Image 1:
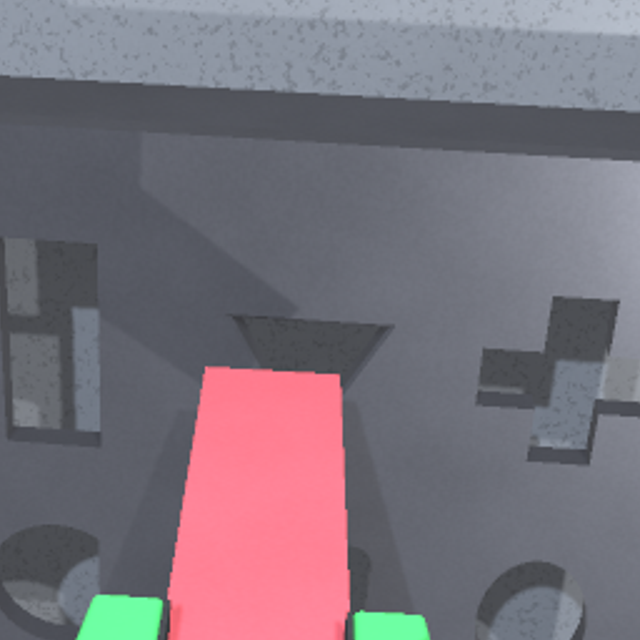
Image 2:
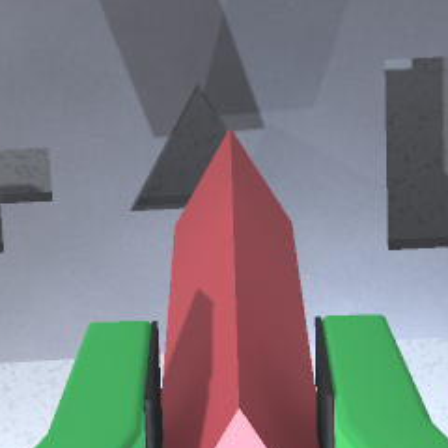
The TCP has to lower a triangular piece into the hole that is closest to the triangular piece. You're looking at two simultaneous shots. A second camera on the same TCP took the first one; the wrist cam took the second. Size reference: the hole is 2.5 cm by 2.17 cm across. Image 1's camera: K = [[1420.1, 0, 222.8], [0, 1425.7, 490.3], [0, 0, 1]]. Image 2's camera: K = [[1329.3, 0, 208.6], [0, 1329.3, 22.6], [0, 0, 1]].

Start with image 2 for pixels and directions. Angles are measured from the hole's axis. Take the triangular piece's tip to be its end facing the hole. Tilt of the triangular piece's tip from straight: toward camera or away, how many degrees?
Toward, 2°
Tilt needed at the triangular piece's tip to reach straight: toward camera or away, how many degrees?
Away, 2°
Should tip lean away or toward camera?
away
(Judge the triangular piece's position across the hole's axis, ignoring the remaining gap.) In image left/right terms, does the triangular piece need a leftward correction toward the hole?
Yes
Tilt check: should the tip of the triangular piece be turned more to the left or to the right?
left
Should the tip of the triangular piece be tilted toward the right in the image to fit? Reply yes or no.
no
